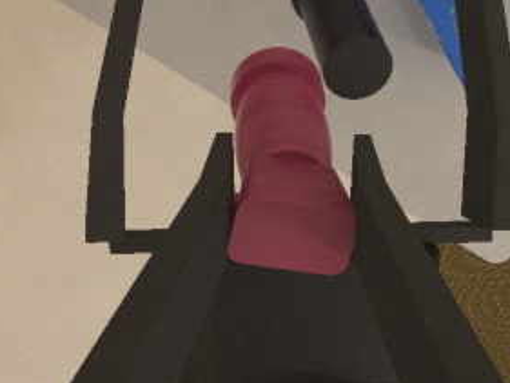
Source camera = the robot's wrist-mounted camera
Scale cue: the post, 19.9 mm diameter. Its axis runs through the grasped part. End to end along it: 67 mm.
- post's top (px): (357, 69)
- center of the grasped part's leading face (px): (276, 88)
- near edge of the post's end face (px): (349, 39)
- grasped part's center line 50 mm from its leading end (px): (288, 192)
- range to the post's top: 25.7 cm
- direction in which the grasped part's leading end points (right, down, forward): [-0.06, -0.58, 0.81]
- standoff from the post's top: 1 mm
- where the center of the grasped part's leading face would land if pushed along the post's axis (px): (275, 86)
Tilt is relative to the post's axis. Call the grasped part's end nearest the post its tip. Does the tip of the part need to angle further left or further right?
Further left
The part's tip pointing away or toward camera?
away
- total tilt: 5°
